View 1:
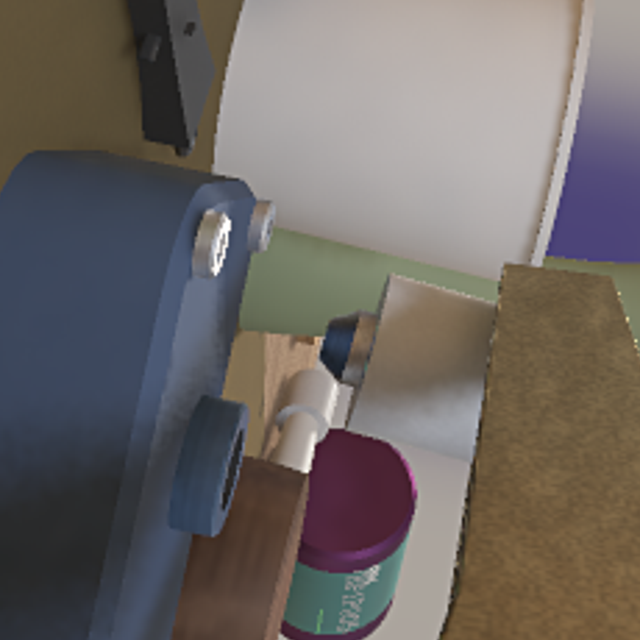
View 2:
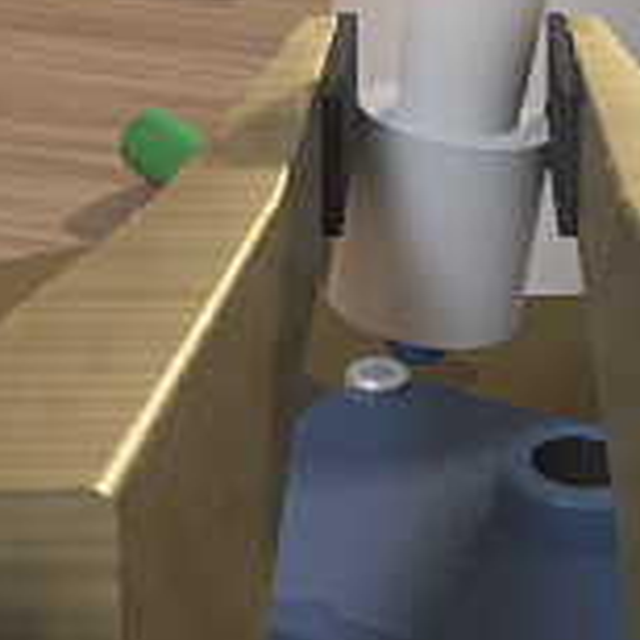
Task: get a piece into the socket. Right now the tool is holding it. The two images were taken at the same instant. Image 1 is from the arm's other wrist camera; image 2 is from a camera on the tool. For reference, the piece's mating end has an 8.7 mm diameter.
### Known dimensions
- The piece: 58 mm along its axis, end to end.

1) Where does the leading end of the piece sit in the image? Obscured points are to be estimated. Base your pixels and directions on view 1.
(324, 339)

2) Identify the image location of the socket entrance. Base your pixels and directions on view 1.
(232, 469)

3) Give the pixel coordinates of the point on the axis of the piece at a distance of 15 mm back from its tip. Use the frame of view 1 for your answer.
(449, 373)

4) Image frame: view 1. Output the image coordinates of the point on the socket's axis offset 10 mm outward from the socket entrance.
(318, 486)

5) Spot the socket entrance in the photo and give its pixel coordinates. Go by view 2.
(580, 461)

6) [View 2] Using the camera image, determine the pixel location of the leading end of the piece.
(414, 355)

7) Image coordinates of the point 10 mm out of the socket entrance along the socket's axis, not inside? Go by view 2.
(589, 363)

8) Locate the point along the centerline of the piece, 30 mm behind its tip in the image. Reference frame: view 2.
(467, 53)

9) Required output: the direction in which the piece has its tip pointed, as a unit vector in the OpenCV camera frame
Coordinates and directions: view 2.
[-0.17, 0.97, 0.18]

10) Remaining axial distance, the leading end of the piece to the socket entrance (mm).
7.2 mm

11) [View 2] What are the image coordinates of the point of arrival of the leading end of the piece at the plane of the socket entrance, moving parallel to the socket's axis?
(409, 424)

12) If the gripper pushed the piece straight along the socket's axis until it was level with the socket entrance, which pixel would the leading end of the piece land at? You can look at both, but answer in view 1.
(261, 326)

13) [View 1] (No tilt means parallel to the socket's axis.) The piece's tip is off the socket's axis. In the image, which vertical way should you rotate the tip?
Down

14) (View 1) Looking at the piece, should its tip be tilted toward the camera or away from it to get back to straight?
away

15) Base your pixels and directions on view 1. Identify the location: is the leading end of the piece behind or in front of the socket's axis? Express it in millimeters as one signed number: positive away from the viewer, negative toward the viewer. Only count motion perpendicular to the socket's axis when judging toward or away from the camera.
-5.0

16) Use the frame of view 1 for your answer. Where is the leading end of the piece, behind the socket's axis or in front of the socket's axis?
in front

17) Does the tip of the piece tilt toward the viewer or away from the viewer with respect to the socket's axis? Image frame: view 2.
toward

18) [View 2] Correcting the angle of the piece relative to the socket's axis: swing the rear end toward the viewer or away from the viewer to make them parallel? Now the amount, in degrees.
toward, 2 deg
